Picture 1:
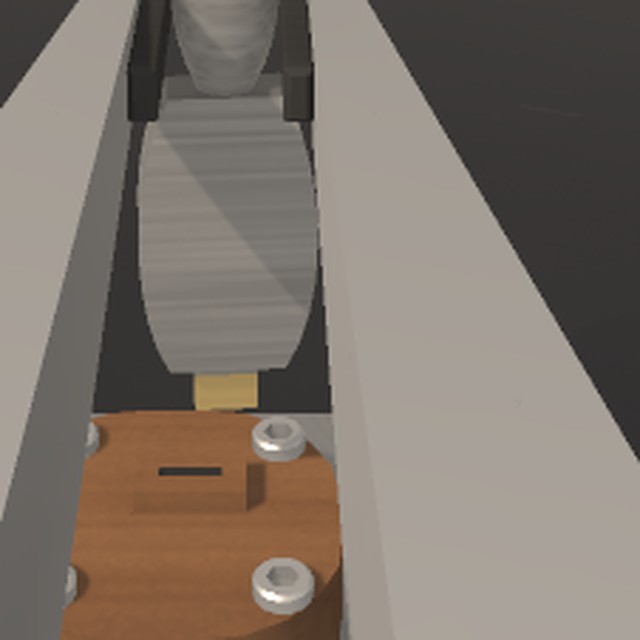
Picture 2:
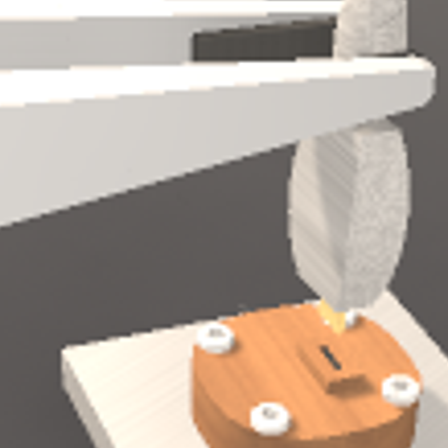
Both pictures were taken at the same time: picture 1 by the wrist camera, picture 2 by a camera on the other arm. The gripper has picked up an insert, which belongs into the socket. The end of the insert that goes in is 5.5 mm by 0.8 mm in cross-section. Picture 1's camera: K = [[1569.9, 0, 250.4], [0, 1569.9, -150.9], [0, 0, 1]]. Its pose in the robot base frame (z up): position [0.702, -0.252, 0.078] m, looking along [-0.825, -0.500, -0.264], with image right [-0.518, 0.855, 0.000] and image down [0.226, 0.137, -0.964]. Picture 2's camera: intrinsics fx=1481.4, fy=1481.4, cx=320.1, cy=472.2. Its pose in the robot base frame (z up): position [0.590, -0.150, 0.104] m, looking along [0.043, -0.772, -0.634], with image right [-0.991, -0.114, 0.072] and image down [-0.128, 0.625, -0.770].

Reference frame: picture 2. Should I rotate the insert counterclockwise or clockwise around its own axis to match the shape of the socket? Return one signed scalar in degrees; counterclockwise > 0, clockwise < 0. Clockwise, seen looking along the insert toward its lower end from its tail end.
-5
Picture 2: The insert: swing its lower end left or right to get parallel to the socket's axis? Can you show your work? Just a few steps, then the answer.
Lower end at [330, 323]
30 mm back along its center line: [359, 115]
If it were straight, that would be at [349, 116]
The difference has a component of 10.0 px right
At about 8.26 px/mm, that's 10.0 / 8.26 = 1.2 mm
Its tail end leans asin(1.2 / 30) = 2° that way, so its lower end points left
=> right
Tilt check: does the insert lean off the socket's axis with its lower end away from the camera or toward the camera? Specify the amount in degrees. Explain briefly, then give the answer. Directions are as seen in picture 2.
If it were straight, the insert would be seen about 56° from end-on
It's seen about 58° from end-on
Its tail end leans 58 - 56 = 2° away from the camera, so its lower end points toward the camera
=> toward, 2°
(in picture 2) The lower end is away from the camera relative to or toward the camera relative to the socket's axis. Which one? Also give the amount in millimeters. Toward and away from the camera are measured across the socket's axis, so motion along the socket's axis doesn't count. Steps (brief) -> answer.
Picture 2: lower end at [330, 323], socket at [330, 357]
Picture 1: lower end at [226, 406], socket at [190, 471]
Let g be the gap along the axis, d the offset away from picture 2's camera, and s the offset to the right in picture 2
s ≈ -0.4 mm
In picture 2 it looks 4.6 mm out along the axis: 0.82 g + 0.57 d = 4.6
In picture 1 it looks 3.2 mm across the axis (right is positive): -0.86 d + 0.51 s = 3.2
Solving: g = 8.4 mm, d = -4.0 mm
=> toward, 4.0 mm
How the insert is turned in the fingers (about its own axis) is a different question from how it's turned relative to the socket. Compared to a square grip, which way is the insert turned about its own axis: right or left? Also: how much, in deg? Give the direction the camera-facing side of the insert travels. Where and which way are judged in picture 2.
right, 5°
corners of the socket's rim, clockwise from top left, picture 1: [158, 467], [222, 467], [222, 475], [157, 475]
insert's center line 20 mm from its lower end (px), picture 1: [225, 196]
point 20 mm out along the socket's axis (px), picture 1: [188, 275]
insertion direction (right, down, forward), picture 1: [0.00, 0.96, 0.26]
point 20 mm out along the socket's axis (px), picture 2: [342, 232]
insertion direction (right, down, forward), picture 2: [-0.07, 0.77, 0.63]
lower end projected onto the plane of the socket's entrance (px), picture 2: [326, 373]
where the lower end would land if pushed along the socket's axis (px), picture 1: [226, 487]
